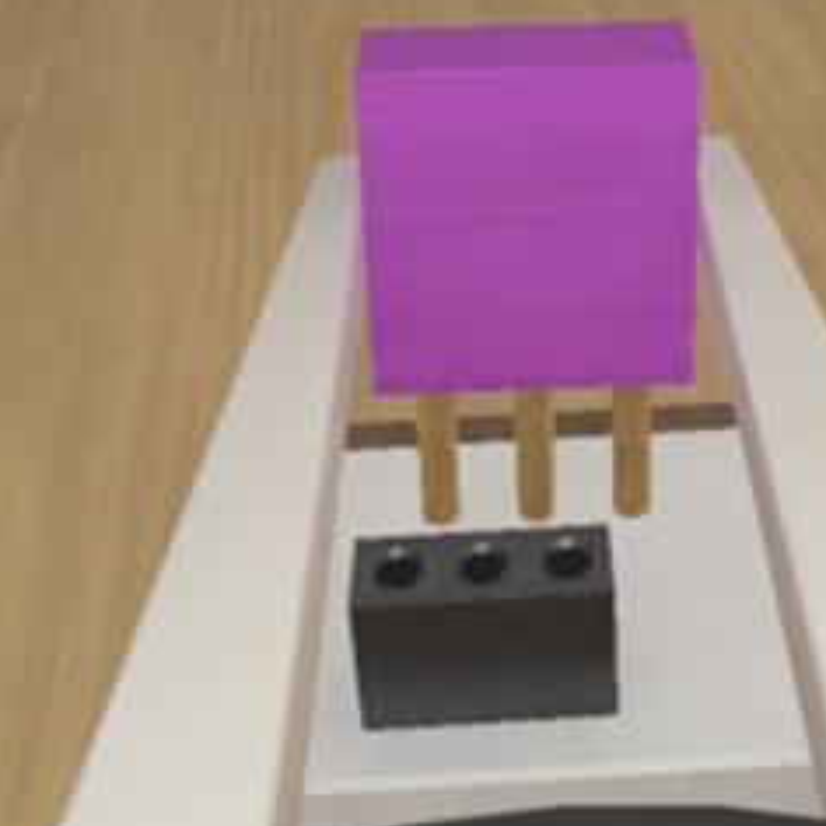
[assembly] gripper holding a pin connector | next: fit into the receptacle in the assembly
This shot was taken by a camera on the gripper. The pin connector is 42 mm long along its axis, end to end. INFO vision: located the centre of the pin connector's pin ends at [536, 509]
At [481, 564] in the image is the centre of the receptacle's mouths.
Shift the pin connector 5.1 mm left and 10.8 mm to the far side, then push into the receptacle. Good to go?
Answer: No. Swing the pin connector's back end 3.4 degrees to the near side, pivoting on its tip. Then make that move, and push it straight in.

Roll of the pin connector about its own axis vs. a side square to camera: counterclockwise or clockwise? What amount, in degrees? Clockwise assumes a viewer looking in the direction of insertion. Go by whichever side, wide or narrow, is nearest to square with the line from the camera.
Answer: counterclockwise, 0.8 degrees

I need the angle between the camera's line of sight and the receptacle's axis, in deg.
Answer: 45.5 degrees

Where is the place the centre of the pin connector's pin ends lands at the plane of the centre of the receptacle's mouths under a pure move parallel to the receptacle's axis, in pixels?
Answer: [543, 650]
